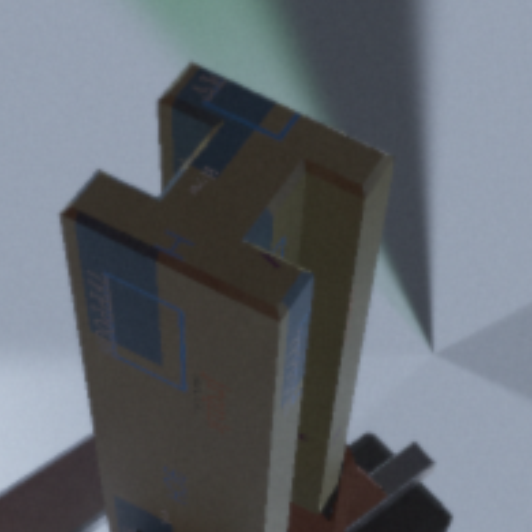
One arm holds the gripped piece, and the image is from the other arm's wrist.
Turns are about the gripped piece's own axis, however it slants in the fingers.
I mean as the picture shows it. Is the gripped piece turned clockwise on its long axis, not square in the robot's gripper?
no
